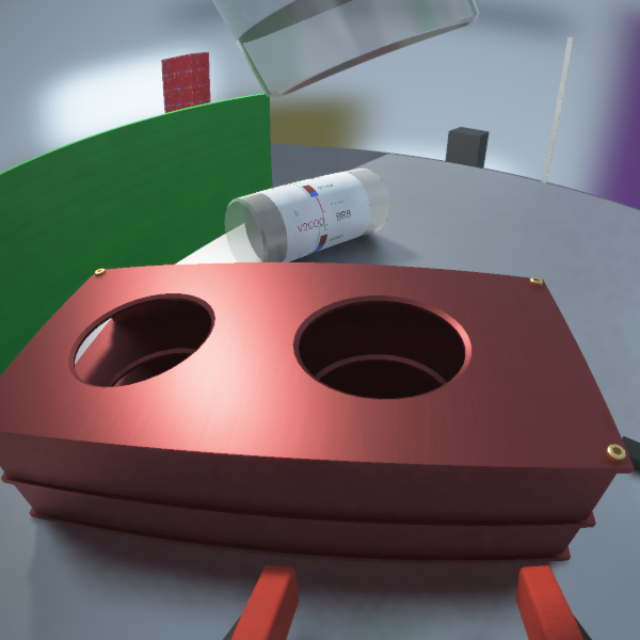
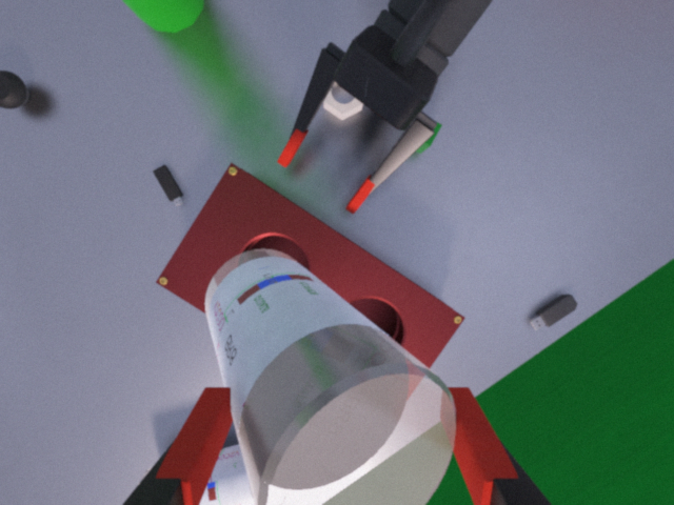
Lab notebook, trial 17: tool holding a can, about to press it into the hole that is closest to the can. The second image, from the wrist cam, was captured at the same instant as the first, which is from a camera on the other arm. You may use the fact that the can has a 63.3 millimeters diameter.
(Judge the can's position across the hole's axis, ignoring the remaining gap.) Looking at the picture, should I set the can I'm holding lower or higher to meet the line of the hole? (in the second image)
higher

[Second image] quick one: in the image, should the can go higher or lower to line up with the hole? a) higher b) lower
a

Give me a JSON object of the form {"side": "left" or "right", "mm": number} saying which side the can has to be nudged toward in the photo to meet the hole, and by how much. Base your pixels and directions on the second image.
{"side": "left", "mm": 8.1}

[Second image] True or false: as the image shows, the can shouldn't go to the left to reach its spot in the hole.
False

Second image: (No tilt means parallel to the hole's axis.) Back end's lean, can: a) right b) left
a

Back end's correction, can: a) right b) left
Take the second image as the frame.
b

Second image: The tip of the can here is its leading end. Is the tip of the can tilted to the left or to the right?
The tip is tilted to the left.

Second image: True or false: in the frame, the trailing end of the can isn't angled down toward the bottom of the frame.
False

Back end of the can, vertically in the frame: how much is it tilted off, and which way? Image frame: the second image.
9°, down

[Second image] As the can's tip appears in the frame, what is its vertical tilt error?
Tip tilted up
